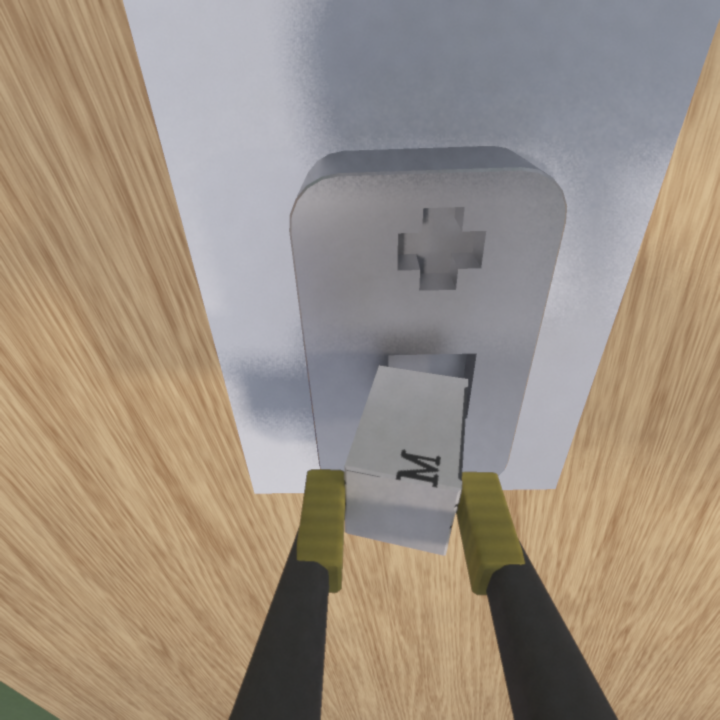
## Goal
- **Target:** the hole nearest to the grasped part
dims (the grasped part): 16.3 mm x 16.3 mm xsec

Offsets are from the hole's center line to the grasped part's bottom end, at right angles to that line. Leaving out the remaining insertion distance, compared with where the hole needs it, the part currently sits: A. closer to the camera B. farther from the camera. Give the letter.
A
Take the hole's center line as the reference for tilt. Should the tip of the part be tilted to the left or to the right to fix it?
The tip should be tilted to the left.
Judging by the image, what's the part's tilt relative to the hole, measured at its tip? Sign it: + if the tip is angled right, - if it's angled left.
13°
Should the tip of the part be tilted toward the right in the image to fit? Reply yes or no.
no
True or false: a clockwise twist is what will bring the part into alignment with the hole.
False
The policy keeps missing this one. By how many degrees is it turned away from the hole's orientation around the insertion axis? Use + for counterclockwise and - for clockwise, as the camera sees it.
-3°
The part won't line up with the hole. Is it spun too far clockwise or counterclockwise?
It's spun 3° too far clockwise.
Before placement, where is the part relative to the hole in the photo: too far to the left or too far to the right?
It's too far to the left.
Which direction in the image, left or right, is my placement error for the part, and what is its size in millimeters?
Left, 2.7 mm
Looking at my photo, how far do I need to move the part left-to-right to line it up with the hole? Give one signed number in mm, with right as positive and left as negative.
+2.7 mm
